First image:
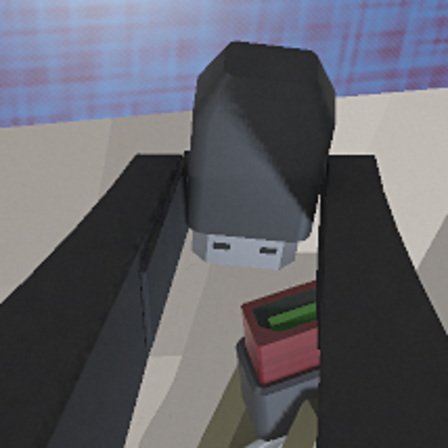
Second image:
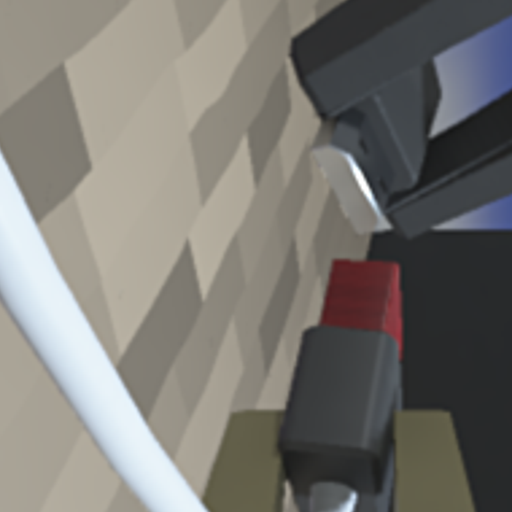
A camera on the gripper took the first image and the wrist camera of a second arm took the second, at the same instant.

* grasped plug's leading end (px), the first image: x=243, y=254
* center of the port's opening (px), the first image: x=306, y=306
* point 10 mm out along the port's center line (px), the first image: x=304, y=264
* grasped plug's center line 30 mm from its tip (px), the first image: x=266, y=97
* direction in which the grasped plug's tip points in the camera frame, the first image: [-0.15, 0.66, 0.73]
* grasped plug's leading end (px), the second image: x=349, y=191
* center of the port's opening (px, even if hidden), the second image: x=368, y=304
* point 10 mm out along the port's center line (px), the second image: x=380, y=241
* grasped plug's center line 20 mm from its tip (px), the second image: x=384, y=98
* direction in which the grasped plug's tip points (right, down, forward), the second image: [-0.23, 0.76, -0.61]
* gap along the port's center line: 11.5 mm
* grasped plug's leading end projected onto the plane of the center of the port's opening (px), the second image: x=333, y=264
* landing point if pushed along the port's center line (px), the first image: x=248, y=302
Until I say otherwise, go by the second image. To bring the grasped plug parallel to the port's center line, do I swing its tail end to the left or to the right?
left
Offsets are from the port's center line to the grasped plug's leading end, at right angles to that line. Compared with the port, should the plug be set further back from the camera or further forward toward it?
Further back
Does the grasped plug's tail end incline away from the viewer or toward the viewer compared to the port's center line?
away
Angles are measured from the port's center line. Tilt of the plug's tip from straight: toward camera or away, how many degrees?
Toward, 7°
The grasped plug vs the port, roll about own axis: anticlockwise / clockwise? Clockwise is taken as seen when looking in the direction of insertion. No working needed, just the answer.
clockwise
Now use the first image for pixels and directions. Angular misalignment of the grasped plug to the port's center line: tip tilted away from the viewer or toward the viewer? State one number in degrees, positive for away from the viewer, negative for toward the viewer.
+1
